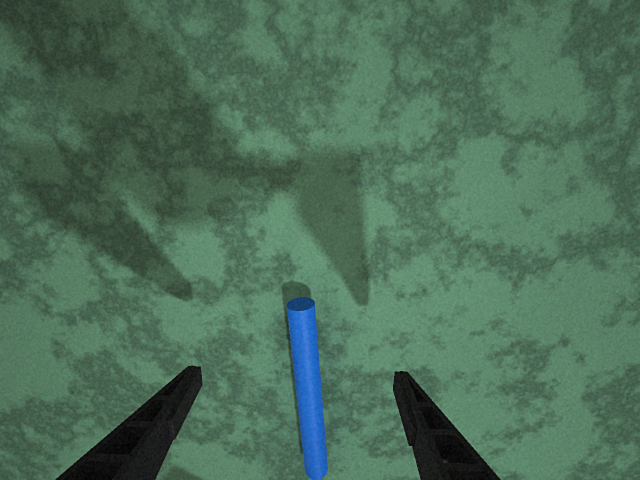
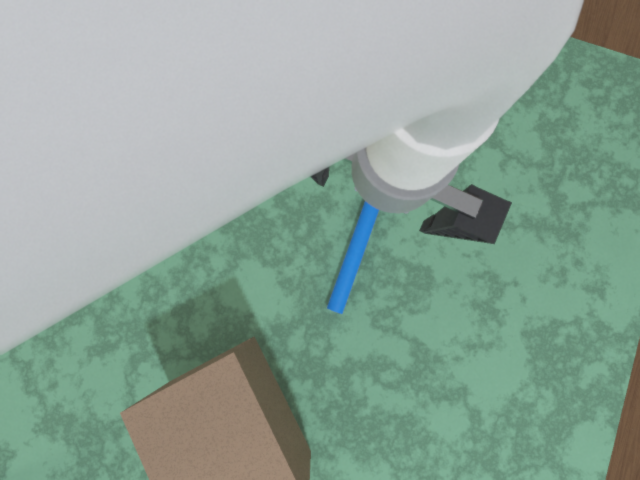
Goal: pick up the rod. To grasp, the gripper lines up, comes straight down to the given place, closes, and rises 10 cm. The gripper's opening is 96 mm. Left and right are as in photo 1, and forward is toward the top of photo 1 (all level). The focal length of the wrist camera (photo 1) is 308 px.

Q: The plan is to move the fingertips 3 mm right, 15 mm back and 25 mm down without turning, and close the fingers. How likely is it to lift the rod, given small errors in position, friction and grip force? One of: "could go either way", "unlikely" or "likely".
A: unlikely

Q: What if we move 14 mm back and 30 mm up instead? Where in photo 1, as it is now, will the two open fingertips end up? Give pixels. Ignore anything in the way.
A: [179, 452] and [406, 458]

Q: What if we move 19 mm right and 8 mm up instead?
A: [235, 388] and [437, 393]
